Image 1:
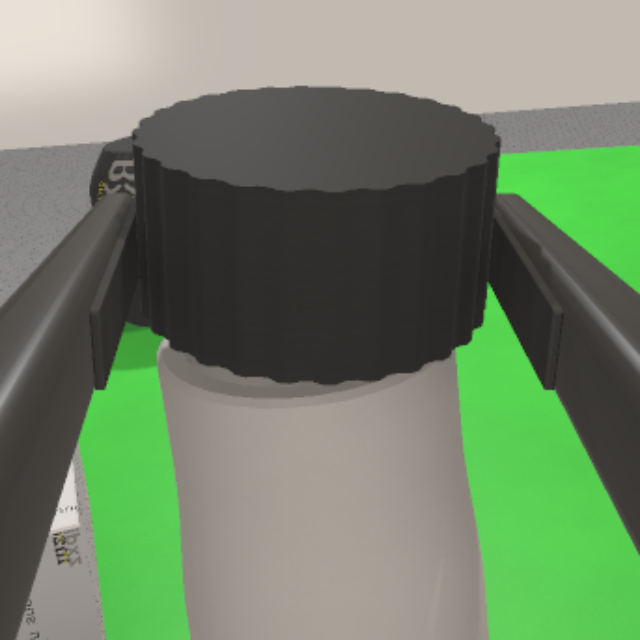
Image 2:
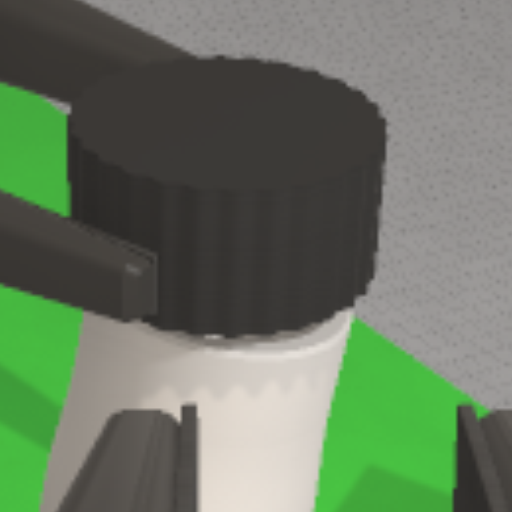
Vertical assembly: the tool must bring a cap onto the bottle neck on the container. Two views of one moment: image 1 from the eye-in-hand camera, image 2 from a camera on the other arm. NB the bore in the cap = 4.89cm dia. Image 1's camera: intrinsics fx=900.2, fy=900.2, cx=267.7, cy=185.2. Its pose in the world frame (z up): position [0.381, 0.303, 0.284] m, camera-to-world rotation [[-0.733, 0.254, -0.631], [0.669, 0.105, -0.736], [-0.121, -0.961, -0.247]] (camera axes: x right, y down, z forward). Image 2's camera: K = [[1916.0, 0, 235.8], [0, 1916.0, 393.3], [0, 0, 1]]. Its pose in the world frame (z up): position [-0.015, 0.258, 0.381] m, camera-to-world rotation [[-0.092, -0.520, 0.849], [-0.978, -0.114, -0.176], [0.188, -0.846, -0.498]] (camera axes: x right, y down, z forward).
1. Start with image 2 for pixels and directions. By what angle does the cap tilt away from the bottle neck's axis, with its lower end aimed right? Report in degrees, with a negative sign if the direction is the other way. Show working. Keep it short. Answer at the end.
Lower end at [222, 259]
20 mm back along its center line: [226, 157]
If it were straight, that would be at [243, 157]
The difference has a component of 16.8 px left
At about 5.78 px/mm, that's 16.8 / 5.78 = 2.9 mm
Its upper end leans asin(2.9 / 20) = 8° that way, so its lower end points right
Final answer: +8
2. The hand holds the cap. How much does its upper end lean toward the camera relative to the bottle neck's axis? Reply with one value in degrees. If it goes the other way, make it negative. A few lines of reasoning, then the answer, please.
Lower end at [222, 259]
20 mm back along its center line: [226, 157]
If it were straight, that would be at [243, 157]
The difference has a component of 2.3 px toward the camera
At about 2.28 px/mm, that's 2.3 / 2.28 = 1.0 mm
Its upper end leans asin(1.0 / 20) = 3° that way, so its lower end points away from the camera
Final answer: +3
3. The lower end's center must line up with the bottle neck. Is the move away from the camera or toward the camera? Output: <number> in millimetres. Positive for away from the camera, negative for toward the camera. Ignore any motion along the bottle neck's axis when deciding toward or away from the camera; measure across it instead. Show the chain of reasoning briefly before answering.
Image 2: lower end at [222, 259], bottle neck at [223, 286]
Image 1: lower end at [311, 292], bottle neck at [302, 329]
Let g be the gap along the axis, d the offset away from image 2's camera, and s the offset to the right in image 2
s ≈ -1.2 mm
In image 2 it looks 4.8 mm out along the axis: 0.89 g + 0.45 d = 4.8
In image 1 it looks 2.1 mm across the axis (right is positive): -0.85 d - 0.52 s = 2.1
Solving: g = 6.3 mm, d = -1.7 mm
Final answer: +1.7
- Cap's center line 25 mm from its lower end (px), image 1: [314, 143]
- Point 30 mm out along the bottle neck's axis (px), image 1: [281, 150]
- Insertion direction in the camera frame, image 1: [0.12, 0.96, 0.25]
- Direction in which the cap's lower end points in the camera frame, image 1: [0.00, 0.94, 0.34]
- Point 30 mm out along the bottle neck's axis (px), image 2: [255, 135]
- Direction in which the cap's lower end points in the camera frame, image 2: [-0.04, 0.84, 0.54]
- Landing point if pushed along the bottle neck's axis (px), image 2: [215, 289]
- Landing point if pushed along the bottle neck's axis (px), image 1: [315, 327]
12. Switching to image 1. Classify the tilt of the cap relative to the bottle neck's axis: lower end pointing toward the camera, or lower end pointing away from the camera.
Away
